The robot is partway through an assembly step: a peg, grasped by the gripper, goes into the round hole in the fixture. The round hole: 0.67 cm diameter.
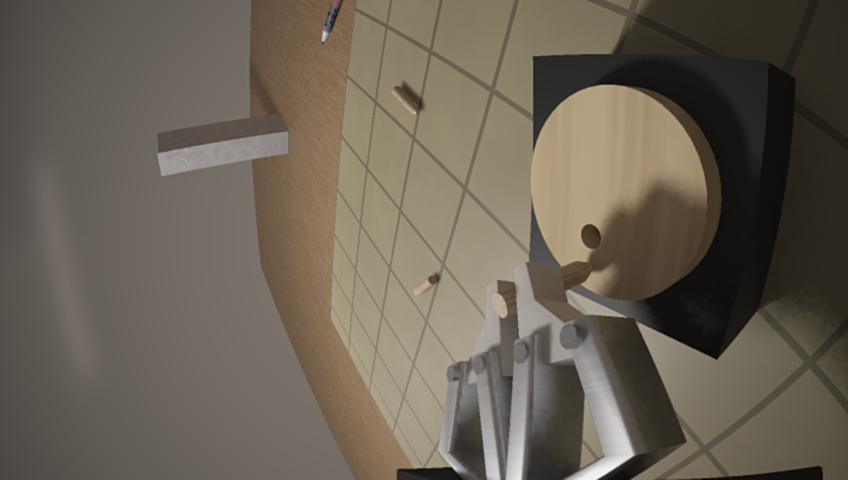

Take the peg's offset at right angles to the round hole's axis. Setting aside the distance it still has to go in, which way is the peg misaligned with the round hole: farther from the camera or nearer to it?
Farther

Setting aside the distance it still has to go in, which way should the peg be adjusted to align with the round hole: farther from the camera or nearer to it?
Nearer

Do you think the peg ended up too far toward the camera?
No

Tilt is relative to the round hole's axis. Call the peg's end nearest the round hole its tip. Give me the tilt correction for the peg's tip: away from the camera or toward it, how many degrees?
Away from the camera, 8°

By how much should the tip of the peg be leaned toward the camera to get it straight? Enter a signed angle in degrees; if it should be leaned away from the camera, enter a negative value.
-8°

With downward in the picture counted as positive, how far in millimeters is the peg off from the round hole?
+7.4 mm
